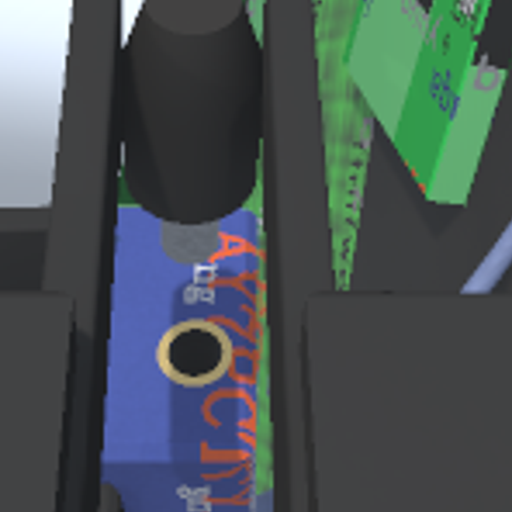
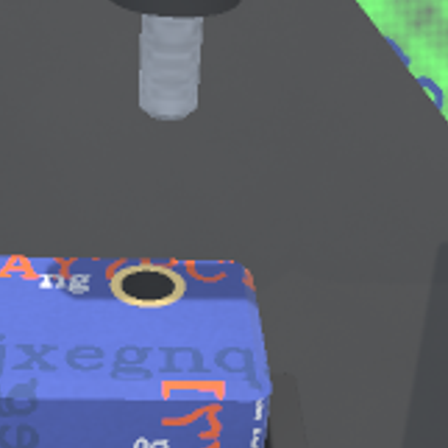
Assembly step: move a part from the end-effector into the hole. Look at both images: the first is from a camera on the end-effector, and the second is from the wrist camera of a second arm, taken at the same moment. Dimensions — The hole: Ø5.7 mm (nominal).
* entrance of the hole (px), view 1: [195, 352]
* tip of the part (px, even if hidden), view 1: [190, 245]
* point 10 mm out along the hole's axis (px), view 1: [192, 295]
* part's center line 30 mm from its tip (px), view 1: [193, 18]
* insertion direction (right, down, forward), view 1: [0.00, 0.76, 0.64]
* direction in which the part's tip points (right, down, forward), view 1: [-0.04, 0.76, 0.65]
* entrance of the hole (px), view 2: [147, 285]
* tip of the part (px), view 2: [167, 112]
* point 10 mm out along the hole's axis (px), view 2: [151, 201]
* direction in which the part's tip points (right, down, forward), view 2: [-0.05, 0.82, 0.56]
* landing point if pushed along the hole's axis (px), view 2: [159, 285]
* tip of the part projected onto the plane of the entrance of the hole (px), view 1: [195, 362]
